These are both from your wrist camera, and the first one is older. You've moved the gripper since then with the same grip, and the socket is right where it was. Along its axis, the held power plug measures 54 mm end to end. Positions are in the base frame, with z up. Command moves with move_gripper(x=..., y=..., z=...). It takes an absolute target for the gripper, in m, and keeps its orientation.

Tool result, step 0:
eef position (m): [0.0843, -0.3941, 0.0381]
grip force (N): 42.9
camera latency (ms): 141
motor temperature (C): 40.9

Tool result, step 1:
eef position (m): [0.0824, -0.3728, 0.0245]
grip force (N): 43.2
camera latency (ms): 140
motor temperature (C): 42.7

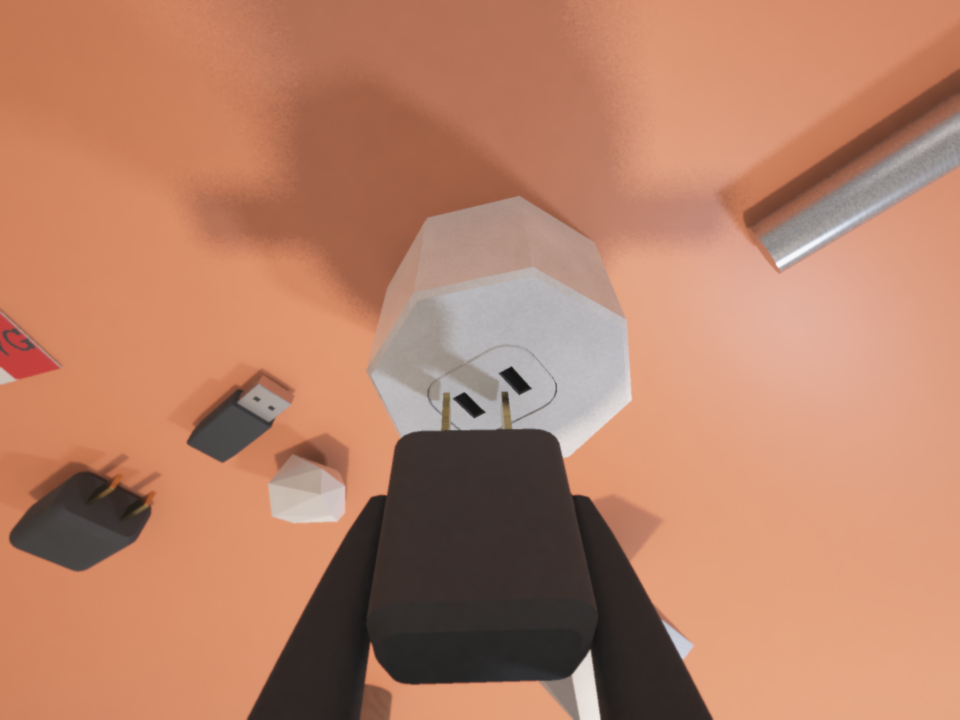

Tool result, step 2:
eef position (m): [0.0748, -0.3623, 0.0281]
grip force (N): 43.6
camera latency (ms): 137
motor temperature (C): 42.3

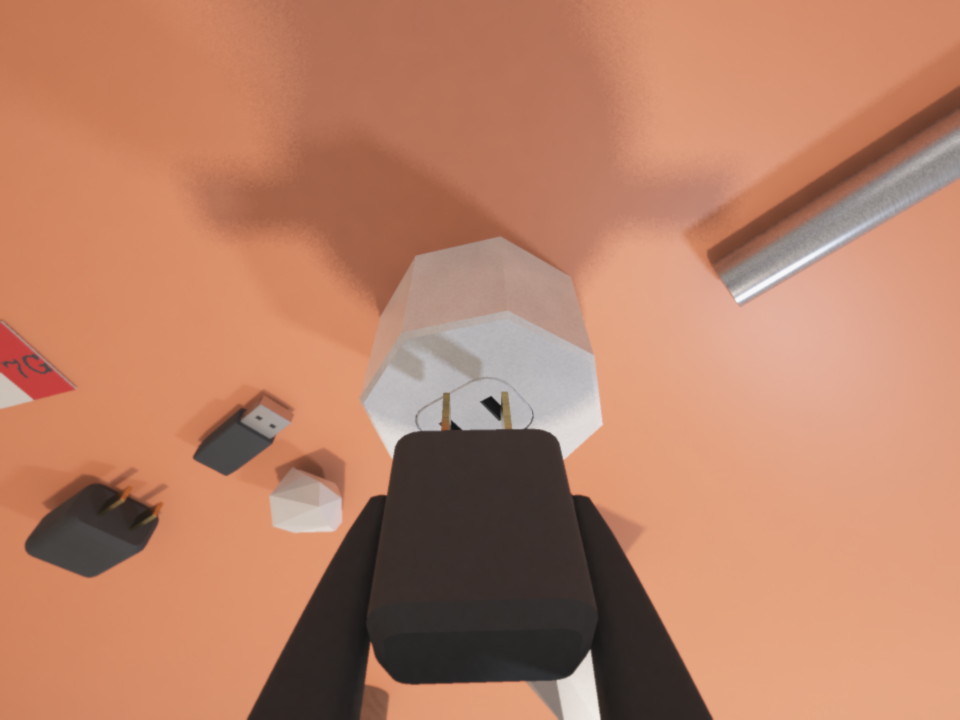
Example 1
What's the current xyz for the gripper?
[0.0748, -0.3623, 0.0281]
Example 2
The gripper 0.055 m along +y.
move_gripper(x=0.0748, y=-0.3073, z=0.0281)
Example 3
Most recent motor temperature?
42.3 C
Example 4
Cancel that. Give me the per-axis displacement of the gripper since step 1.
[-0.0076, 0.0105, 0.0036]
